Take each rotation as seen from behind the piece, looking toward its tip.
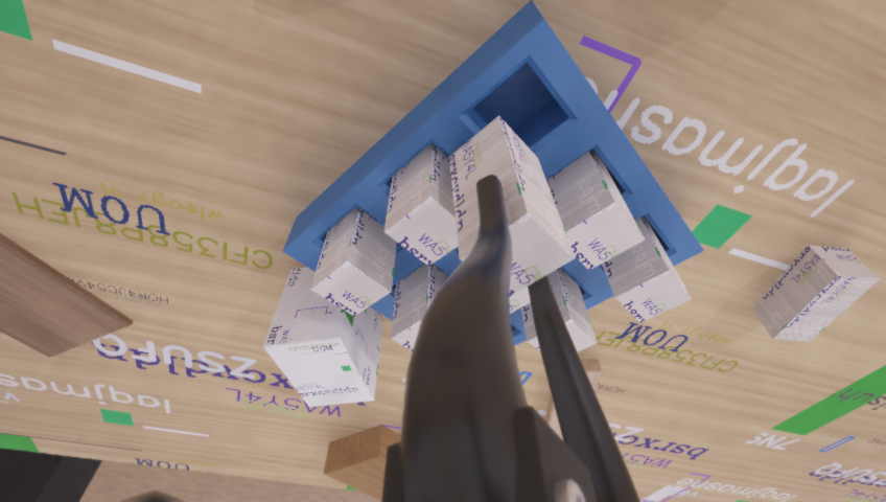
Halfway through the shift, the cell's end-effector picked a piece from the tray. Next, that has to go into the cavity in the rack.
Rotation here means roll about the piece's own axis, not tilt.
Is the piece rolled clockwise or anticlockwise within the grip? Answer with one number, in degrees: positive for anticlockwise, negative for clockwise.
12
